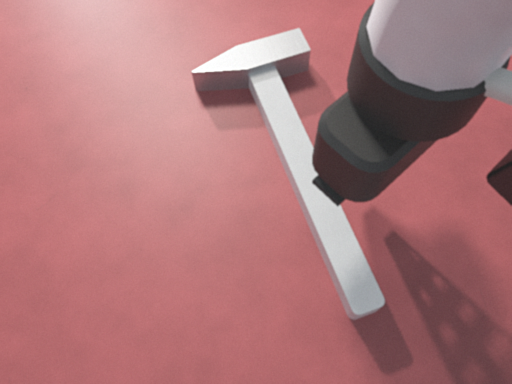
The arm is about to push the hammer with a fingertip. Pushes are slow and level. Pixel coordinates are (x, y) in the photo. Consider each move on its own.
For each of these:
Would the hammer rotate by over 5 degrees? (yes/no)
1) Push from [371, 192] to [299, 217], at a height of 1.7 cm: yes
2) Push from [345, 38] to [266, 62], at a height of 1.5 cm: yes
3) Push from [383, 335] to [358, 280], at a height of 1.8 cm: no
